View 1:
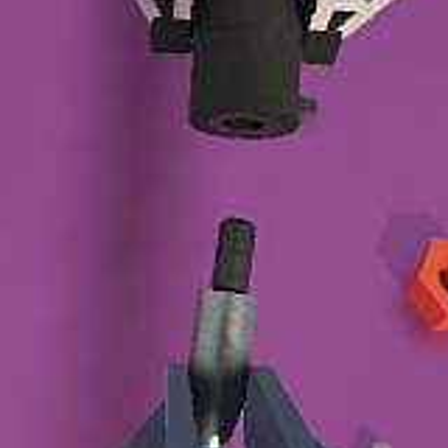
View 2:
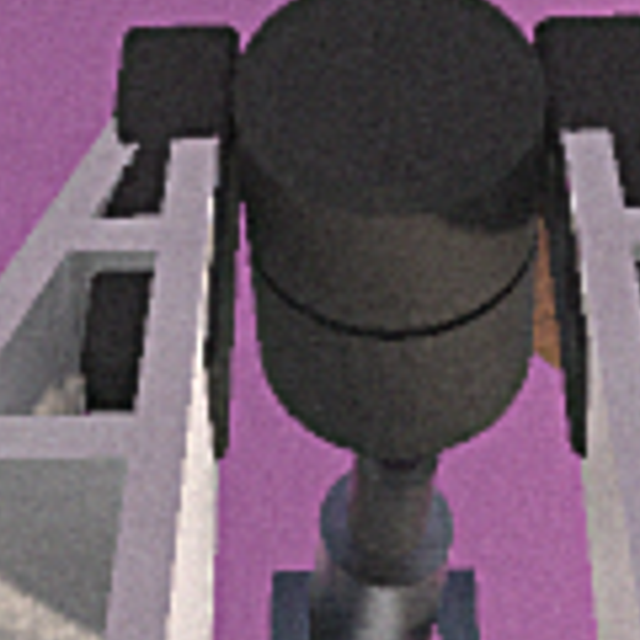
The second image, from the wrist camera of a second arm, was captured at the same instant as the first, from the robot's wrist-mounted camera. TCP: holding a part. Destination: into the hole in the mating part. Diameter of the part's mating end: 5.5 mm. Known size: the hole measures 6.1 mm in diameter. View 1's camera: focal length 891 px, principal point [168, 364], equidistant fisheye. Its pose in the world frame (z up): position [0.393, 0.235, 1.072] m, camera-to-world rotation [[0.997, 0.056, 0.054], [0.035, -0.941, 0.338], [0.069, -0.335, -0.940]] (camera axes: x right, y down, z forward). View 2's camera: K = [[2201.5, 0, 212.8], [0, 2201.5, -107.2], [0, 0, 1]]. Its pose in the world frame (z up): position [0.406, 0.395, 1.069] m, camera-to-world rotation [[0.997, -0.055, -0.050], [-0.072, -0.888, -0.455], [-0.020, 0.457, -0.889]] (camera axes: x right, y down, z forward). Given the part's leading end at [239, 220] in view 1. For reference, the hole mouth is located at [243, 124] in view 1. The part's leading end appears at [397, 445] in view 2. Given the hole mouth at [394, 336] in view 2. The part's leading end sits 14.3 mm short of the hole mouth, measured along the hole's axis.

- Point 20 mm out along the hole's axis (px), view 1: [237, 258]
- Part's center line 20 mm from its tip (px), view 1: [219, 357]
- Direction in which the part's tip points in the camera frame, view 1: [0.14, -0.99, -0.01]
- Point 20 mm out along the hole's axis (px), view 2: [399, 506]
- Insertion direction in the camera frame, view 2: [-0.07, -0.70, -0.71]
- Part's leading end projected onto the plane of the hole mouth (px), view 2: [394, 319]
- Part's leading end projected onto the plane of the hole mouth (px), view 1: [243, 126]
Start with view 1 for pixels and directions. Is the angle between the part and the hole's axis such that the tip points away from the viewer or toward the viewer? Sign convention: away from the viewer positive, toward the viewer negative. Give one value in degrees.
-1
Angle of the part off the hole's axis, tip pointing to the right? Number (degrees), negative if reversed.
+5
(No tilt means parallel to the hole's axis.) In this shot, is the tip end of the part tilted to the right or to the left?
It's tilted to the right.
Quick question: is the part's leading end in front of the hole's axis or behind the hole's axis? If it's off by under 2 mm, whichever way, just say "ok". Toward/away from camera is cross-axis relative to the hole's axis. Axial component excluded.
ok
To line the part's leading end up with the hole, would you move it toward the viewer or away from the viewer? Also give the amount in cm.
0.11 cm toward
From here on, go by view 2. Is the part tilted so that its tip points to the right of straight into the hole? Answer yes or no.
yes
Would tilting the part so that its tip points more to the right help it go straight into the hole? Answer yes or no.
no
